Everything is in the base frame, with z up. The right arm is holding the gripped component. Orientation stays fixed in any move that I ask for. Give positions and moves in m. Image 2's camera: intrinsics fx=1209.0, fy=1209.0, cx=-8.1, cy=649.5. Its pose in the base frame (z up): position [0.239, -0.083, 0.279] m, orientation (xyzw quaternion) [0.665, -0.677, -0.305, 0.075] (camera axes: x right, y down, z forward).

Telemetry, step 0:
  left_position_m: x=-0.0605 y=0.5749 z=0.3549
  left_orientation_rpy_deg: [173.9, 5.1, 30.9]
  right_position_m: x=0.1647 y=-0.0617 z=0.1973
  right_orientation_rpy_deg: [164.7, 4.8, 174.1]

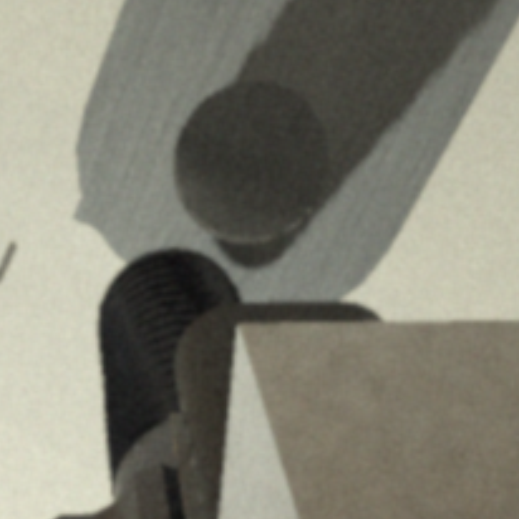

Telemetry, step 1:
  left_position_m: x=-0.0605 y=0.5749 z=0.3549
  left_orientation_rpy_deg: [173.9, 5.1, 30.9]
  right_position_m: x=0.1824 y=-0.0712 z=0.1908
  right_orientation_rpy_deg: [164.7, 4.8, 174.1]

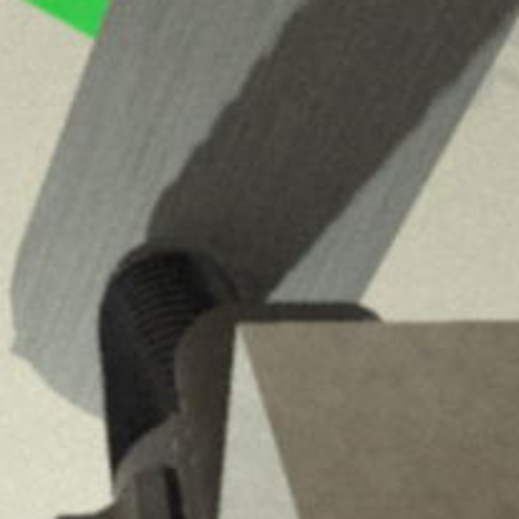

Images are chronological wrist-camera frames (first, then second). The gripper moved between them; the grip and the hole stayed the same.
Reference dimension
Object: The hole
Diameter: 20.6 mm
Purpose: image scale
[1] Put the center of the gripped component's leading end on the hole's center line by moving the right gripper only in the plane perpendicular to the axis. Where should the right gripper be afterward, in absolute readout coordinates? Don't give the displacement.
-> x=0.1821 y=-0.0713 z=0.1908
